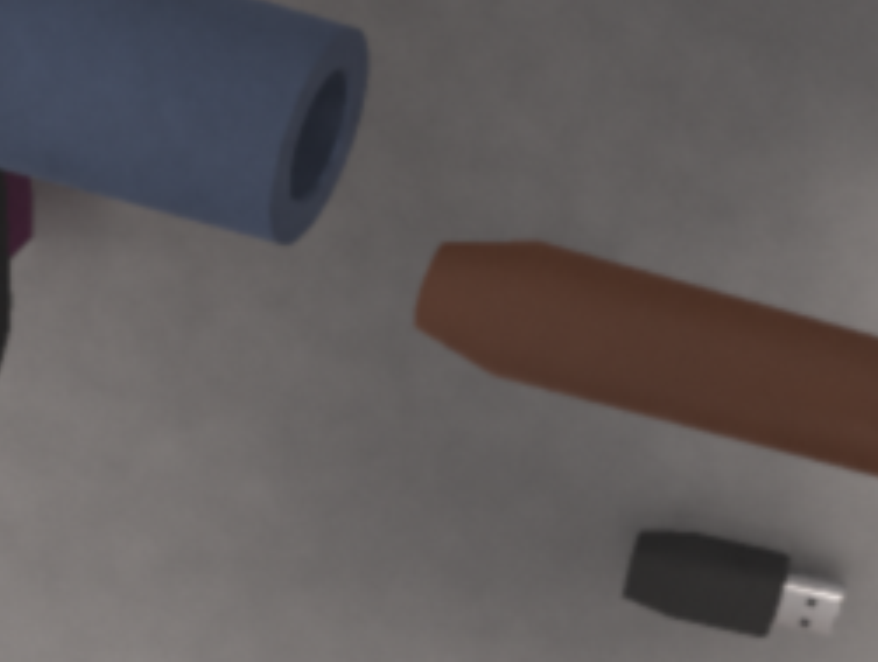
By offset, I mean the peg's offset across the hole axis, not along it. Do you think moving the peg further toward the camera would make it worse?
Yes
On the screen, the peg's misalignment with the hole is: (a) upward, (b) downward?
(b) downward
